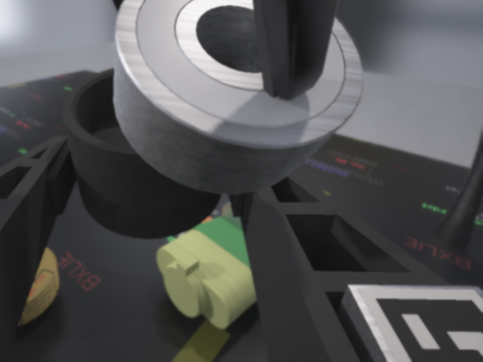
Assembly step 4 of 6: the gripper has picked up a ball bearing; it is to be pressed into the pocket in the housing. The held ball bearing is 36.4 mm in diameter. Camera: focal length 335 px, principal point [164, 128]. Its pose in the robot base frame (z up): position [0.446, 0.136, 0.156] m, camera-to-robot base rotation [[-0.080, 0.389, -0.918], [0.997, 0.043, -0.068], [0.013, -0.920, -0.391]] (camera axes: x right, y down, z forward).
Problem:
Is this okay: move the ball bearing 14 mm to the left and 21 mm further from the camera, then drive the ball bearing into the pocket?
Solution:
Not yet. Tilt the ball bearing's rear end 9 deg to the left and 21 deg further from the camera, pivoting on its leading end. Then make that move, and push it straight in.
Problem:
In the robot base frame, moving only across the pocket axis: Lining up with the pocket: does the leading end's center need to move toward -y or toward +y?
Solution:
-y
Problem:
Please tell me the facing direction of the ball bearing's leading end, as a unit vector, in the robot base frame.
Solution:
[-0.55, -0.18, -0.81]
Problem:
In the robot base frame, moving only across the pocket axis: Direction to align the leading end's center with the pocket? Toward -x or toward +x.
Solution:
-x
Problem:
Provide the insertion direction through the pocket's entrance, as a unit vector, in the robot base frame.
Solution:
[-0.23, 0.00, -0.97]
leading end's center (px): [214, 98]
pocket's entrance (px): [148, 99]
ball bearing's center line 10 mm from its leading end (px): [231, 60]
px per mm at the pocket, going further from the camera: 2.1
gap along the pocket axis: 13 mm
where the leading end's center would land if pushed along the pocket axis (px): [209, 153]
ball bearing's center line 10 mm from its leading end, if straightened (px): [219, 46]
